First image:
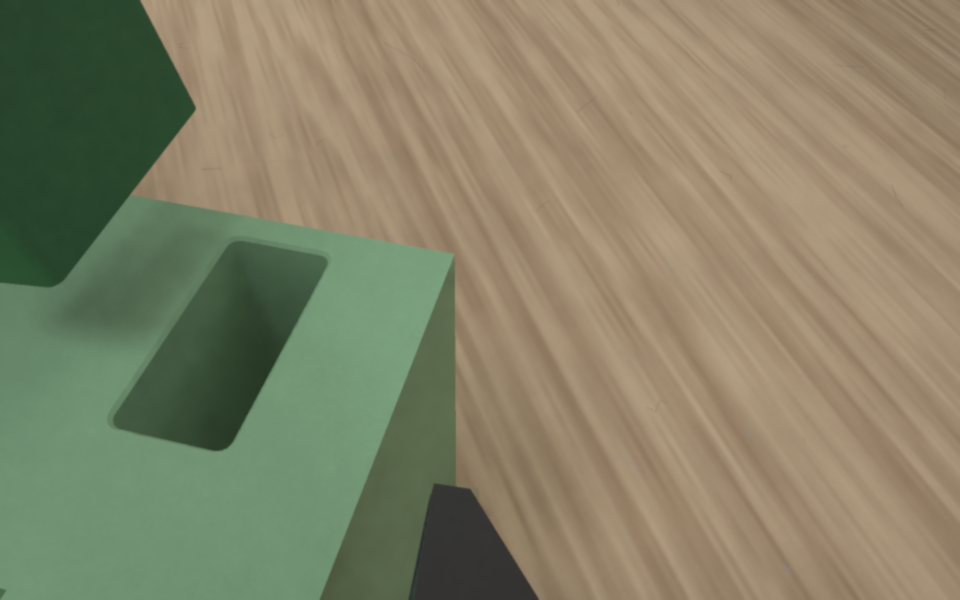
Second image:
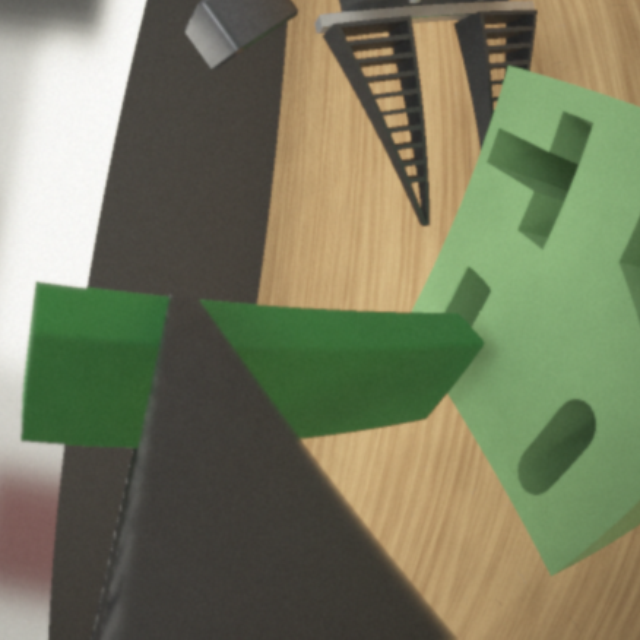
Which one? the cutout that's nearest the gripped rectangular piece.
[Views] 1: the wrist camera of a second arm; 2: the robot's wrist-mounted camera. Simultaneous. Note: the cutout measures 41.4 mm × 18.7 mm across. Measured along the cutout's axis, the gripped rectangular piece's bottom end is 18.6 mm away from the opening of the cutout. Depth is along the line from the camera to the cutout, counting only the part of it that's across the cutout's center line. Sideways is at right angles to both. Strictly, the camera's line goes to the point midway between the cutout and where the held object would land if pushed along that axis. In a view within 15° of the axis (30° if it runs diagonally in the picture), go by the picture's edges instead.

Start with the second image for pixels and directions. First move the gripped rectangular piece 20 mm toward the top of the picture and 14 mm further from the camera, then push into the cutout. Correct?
No. Tilt the gripped rectangular piece's rear end 3.3° toward the top of the picture and 11.3° further from the camera, pivoting on its tip. Roll it 2.2° anticlockwise, as seen from its rear end. Then make that move, and push it straight in.
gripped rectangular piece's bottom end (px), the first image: [87, 185]
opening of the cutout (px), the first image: [228, 331]
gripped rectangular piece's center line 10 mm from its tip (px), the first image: [51, 132]
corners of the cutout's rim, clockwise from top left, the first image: [231, 236], [331, 254], [225, 451], [105, 423]
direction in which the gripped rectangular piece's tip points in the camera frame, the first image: [0.19, 0.66, 0.73]
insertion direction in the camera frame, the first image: [-0.01, 0.68, 0.73]
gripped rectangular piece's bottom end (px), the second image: [441, 368]
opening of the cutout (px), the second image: [457, 318]
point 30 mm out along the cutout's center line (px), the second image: [402, 313]
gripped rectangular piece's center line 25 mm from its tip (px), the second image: [396, 372]
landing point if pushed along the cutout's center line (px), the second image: [474, 368]
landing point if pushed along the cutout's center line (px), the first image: [123, 272]
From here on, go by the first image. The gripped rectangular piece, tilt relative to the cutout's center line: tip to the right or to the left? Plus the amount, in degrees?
11.0° right
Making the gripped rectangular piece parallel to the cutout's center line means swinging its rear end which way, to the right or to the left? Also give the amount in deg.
11.0° right
